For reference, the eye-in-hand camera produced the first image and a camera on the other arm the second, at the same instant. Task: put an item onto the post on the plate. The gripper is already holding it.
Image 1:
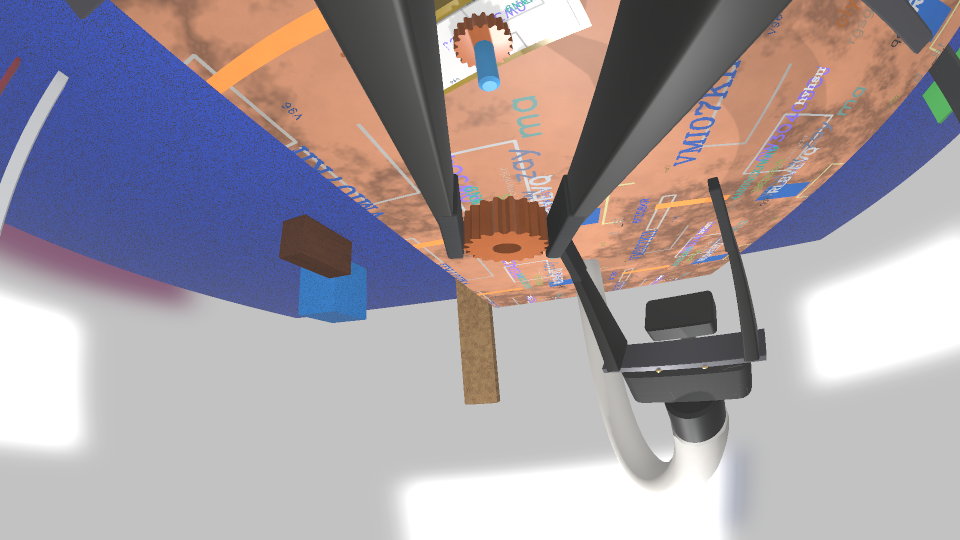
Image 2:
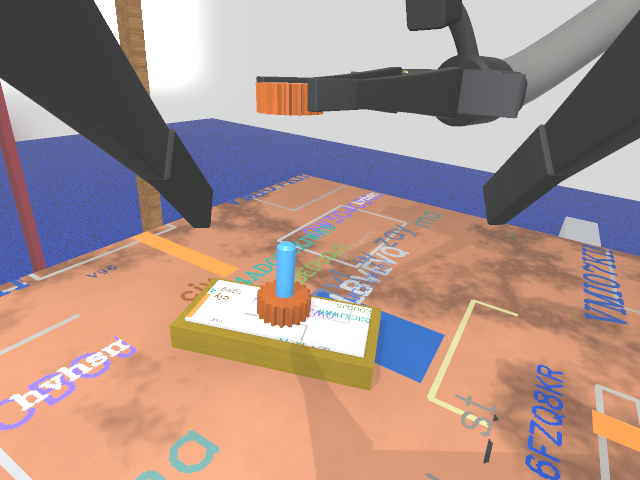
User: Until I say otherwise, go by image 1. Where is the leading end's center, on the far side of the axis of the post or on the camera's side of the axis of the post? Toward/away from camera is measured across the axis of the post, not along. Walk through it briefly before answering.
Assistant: Image 1: leading end at [505, 216], post at [489, 86]
Image 2: leading end at [290, 112], post at [286, 243]
Let g be the gap along the axis, d the offset away from image 1's camera, and s the offset to the right in image 1
s ≈ -0.7 mm
In image 1 it looks 47.5 mm out along the axis: 0.69 g + 0.73 d = 47.5
In image 2 it looks 61.2 mm out along the axis: 0.9 g - 0.33 d - 0.29 s = 61.2
Solving: g = 68.0 mm, d = 0.7 mm
Final answer: Far side
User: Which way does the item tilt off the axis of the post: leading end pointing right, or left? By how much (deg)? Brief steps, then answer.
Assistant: Leading end at [505, 216]
10 mm back along its center line: [506, 241]
If it were straight, that would be at [508, 241]
The difference has a component of 2.0 px left
At about 2.78 px/mm, that's 2.0 / 2.78 = 0.7 mm
Its rear end leans asin(0.7 / 10) = 4° that way, so its leading end points right
Final answer: Right, 4°
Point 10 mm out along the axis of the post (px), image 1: [491, 100]
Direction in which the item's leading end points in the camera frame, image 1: [-0.01, -0.96, 0.29]
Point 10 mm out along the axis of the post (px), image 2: [287, 226]
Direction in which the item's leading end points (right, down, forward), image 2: [-0.03, 0.93, 0.38]
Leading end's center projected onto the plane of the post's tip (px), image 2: [284, 244]
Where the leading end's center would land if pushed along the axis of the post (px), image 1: [488, 87]
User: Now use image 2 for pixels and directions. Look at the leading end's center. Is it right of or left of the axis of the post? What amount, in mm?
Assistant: Left, 1.2 mm
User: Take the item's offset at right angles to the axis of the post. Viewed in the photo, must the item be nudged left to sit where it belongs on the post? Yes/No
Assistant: No
